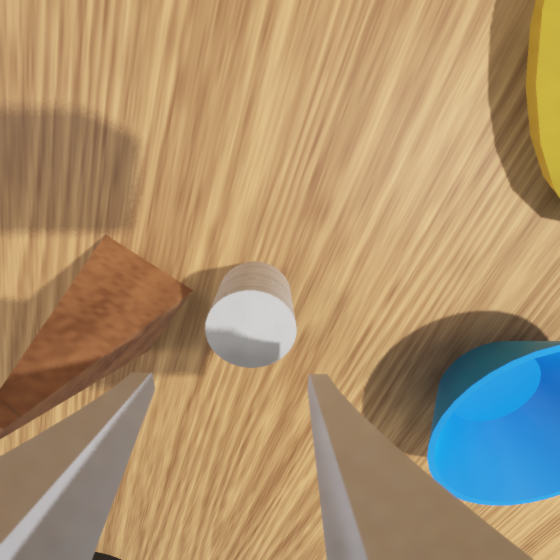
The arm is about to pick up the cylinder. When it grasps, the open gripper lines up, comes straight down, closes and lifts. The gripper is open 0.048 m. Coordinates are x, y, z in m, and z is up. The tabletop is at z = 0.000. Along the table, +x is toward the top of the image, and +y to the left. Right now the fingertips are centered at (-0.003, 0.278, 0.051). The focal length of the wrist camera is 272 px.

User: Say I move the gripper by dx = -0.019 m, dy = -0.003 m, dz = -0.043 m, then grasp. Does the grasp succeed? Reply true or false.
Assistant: false

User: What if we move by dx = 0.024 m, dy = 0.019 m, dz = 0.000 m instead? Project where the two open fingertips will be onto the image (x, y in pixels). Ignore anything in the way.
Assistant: (67, 312) and (245, 315)

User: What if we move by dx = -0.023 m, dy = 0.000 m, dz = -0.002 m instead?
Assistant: (167, 429) and (305, 428)

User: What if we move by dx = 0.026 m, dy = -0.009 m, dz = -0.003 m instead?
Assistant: (174, 301) and (342, 305)

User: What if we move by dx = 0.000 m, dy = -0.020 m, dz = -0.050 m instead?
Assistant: (235, 303) and (334, 305)
